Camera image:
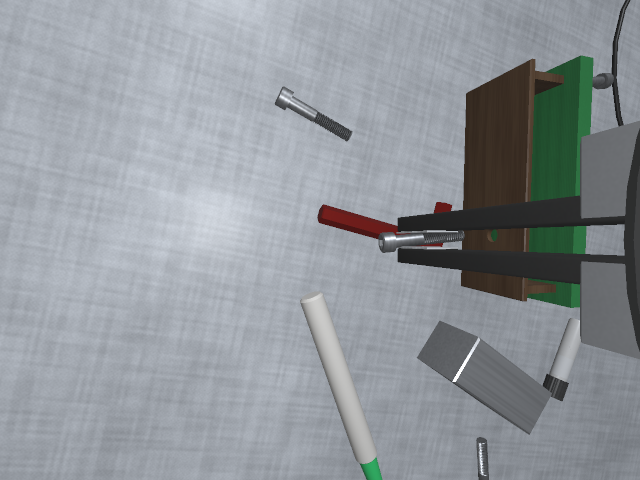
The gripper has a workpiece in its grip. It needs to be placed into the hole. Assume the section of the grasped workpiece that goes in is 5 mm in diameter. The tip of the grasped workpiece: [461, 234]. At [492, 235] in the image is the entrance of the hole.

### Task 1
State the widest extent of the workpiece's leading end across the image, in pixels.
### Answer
12
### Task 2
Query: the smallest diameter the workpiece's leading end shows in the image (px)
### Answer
6
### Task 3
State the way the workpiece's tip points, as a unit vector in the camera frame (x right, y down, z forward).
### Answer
[0.99, -0.10, 0.14]
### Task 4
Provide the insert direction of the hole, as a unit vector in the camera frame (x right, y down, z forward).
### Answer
[0.96, 0.00, 0.29]
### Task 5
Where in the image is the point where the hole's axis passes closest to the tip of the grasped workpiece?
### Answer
[462, 235]
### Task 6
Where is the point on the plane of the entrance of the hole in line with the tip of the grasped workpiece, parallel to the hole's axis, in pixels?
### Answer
[491, 235]
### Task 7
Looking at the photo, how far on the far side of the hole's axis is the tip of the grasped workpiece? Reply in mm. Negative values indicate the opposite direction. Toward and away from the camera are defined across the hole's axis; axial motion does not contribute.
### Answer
0.6
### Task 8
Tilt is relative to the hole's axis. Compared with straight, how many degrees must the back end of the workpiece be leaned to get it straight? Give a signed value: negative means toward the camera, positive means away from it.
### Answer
-9°
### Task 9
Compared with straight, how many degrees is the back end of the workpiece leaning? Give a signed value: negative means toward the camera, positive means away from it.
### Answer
+9°
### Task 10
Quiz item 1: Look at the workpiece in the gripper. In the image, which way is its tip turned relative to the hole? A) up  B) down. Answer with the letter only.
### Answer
A
